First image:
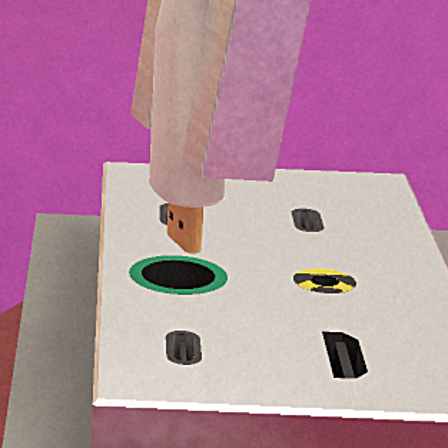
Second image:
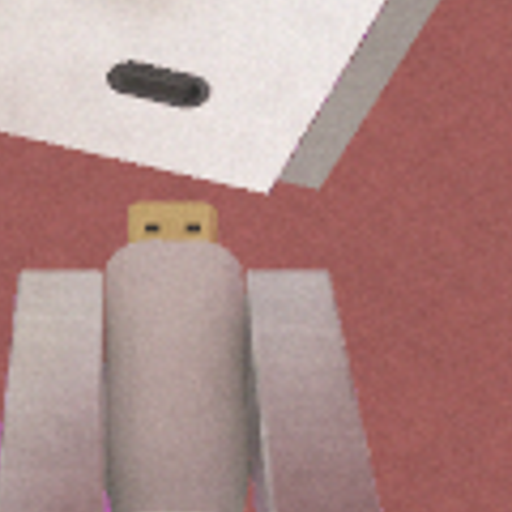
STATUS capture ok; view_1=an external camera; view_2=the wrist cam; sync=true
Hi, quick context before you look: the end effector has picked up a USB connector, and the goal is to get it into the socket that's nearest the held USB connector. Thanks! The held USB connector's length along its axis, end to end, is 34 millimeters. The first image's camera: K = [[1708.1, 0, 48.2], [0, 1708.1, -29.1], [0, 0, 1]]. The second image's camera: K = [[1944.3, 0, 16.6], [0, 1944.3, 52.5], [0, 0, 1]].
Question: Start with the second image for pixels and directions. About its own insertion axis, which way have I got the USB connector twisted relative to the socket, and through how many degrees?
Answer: Counterclockwise, through 19 degrees.
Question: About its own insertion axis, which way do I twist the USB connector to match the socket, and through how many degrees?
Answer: Clockwise, through 19 degrees.
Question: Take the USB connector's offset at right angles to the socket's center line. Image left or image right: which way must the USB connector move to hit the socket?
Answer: Image left
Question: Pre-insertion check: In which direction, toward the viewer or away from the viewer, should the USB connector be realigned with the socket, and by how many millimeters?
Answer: Toward the viewer, 1 mm
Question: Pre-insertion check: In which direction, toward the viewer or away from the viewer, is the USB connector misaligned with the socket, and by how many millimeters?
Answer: Away from the viewer, 1 mm
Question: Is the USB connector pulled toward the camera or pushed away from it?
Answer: pushed
